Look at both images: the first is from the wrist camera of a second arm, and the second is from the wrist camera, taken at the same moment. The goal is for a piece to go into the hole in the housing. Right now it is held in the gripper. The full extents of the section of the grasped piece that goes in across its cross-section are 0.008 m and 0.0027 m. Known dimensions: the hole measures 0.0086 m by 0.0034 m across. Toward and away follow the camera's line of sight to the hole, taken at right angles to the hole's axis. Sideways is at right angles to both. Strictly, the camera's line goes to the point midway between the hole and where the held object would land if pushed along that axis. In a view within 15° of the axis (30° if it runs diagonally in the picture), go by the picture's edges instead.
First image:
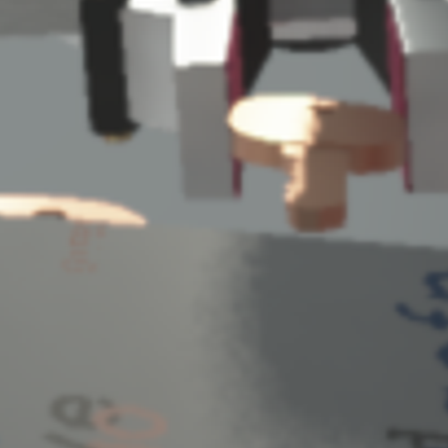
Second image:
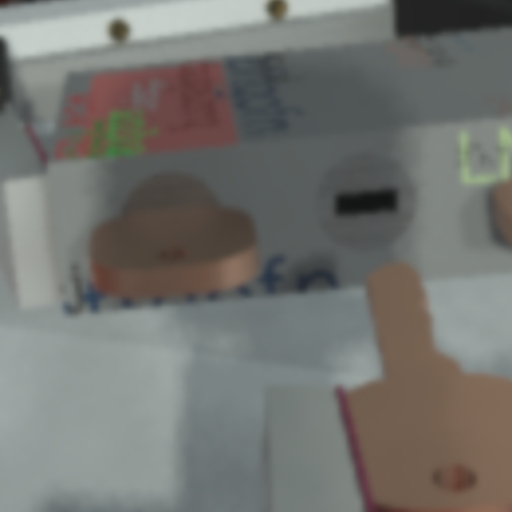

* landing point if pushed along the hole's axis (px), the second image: (366, 202)
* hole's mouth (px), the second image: (366, 202)
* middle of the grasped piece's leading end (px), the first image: (307, 220)
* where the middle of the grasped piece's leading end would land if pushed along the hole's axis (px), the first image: (309, 335)
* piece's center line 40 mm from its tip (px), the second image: (451, 478)
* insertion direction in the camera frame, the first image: [-0.22, 0.28, -0.93]
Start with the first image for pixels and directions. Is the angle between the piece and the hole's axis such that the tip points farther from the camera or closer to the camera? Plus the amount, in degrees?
closer, 7°
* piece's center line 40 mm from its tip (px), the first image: (318, 126)
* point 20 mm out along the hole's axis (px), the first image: (307, 242)
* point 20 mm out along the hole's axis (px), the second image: (389, 255)
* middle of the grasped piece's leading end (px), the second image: (397, 273)
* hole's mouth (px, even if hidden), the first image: (308, 335)
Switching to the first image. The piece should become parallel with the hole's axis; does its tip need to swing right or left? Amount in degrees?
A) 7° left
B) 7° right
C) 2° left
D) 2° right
D
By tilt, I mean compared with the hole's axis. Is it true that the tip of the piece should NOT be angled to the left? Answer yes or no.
yes
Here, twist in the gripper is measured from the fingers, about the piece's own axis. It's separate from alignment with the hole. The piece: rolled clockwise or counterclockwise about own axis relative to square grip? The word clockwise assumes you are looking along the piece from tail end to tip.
counterclockwise
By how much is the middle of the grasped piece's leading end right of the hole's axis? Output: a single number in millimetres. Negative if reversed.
0
